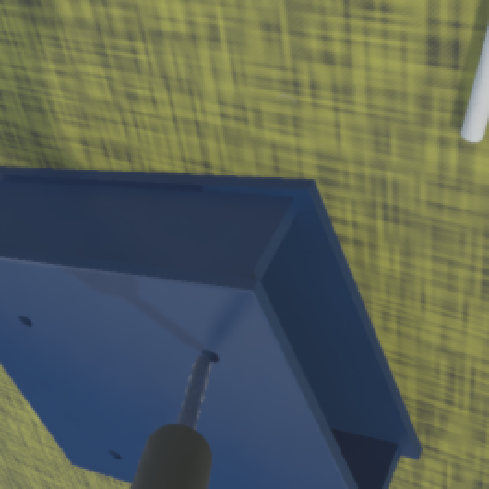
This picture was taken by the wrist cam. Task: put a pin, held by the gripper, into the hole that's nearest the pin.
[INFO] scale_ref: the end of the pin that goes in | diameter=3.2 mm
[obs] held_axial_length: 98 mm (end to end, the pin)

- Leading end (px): x=205, y=354
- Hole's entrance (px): x=210, y=355
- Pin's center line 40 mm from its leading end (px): x=176, y=462
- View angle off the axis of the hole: 62°
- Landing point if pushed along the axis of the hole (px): x=206, y=351
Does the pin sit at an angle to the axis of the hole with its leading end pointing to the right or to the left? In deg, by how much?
Left, 6°
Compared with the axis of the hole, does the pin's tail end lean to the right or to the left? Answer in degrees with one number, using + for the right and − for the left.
6
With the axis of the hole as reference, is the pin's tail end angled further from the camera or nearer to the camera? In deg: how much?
Nearer, 39°
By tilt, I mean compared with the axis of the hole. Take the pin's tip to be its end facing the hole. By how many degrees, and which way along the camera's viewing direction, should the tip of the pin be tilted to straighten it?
39° toward the camera
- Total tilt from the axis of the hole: 40°
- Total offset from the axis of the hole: 1 mm
